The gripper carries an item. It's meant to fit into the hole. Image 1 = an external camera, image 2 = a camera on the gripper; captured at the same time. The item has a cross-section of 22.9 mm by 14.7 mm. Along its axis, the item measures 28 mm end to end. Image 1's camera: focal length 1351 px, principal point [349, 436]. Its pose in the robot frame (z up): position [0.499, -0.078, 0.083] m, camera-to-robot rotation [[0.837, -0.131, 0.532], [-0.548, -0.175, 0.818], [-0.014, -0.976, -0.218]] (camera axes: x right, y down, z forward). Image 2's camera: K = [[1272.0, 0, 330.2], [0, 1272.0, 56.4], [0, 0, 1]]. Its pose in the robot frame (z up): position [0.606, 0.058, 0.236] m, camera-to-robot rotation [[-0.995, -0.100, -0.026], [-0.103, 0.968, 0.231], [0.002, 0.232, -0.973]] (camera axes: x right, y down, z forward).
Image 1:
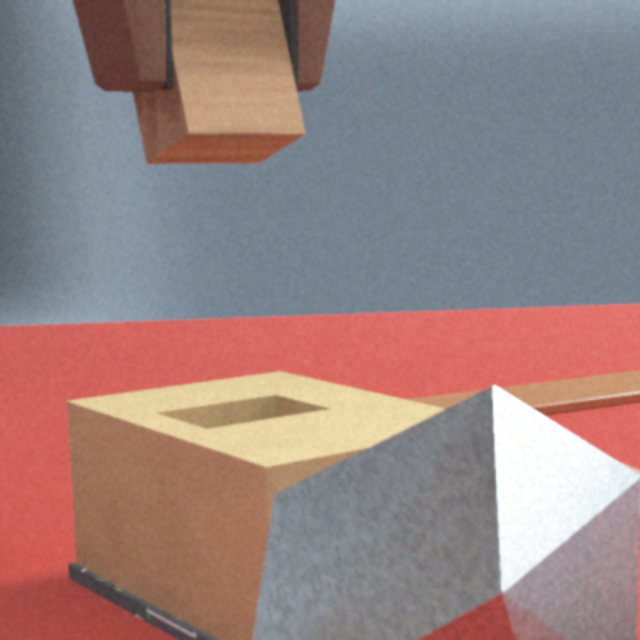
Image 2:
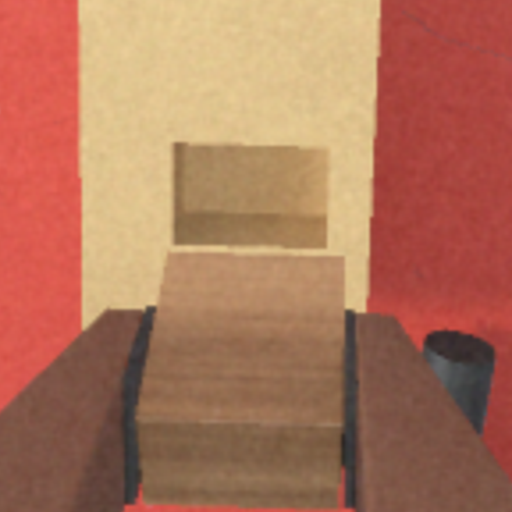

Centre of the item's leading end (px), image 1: [226, 149]
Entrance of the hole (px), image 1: [243, 410]
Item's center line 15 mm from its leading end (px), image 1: [209, 64]
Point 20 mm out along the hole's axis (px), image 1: [240, 299]
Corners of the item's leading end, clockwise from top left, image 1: [146, 164], [189, 134], [305, 134], [260, 163]
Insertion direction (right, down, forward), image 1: [0.01, 0.98, 0.22]
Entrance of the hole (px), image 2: [250, 196]
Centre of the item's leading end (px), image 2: [257, 295]
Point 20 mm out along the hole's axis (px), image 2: [243, 241]
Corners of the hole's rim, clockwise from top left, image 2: [173, 142], [331, 147], [327, 249], [172, 244]
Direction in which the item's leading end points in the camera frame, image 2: [0.02, -0.54, 0.84]
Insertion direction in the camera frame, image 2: [0.00, -0.23, 0.97]
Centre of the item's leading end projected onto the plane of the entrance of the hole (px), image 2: [272, 181]
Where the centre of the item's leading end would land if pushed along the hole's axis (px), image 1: [235, 415]

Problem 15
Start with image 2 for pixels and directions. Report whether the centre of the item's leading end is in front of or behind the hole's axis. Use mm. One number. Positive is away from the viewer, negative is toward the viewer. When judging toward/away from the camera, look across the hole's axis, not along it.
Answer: -3.2

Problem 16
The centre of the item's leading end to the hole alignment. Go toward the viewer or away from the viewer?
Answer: Away

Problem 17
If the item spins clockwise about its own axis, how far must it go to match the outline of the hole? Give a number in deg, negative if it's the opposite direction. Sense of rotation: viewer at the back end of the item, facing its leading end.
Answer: +0.7

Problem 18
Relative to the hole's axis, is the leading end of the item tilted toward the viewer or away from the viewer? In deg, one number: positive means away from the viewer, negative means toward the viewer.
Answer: -19.3
